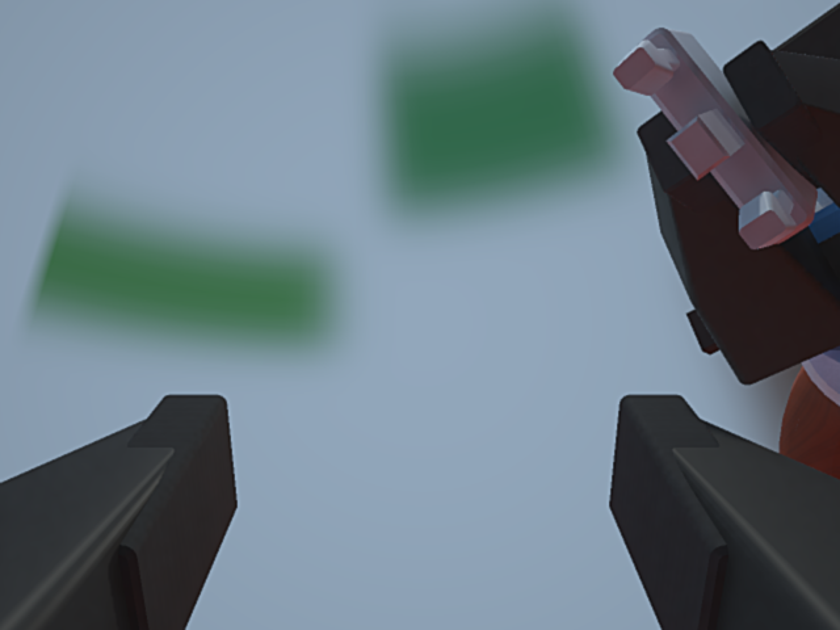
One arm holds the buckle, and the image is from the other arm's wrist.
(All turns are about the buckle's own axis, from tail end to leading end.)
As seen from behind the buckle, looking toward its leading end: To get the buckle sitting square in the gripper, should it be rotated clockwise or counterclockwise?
counterclockwise

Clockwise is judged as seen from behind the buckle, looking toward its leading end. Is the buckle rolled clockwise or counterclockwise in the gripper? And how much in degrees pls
clockwise, 4 deg

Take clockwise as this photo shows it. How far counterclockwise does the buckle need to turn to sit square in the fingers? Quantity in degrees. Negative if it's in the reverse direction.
-4
